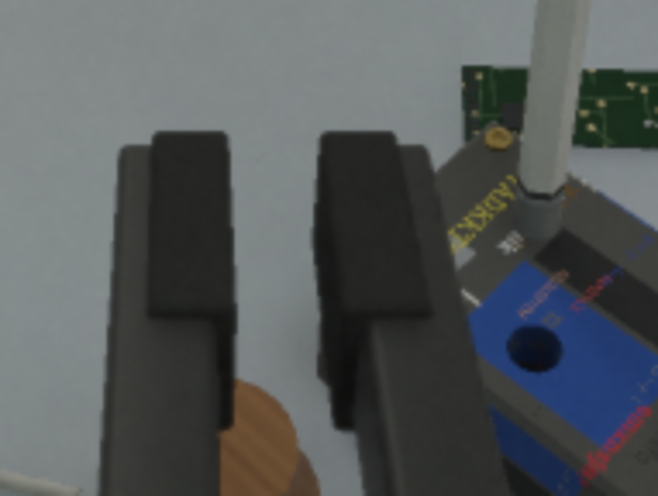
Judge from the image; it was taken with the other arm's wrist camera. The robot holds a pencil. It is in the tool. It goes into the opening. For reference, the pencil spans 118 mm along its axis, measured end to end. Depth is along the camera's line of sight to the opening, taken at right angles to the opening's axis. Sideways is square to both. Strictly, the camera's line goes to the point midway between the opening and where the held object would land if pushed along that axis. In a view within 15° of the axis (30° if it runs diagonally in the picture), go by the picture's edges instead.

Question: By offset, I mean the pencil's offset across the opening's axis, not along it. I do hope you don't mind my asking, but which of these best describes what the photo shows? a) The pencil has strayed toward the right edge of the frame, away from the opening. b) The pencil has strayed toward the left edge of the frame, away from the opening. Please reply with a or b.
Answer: b

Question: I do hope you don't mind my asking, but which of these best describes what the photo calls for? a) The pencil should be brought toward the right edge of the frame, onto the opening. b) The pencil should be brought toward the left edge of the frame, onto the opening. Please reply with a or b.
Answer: a

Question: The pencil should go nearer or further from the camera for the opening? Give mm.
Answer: Nearer, 27.8 mm.

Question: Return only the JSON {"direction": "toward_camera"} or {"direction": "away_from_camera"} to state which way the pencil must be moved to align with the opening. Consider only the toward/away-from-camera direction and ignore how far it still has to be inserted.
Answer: {"direction": "toward_camera"}

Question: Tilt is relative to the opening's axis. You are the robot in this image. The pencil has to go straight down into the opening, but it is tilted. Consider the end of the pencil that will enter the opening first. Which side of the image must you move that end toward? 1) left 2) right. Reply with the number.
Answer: 1

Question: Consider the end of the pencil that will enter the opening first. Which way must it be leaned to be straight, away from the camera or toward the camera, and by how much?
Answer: Away from the camera, 10°

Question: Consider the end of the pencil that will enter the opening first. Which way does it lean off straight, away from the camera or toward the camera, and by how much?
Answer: Toward the camera, 10°
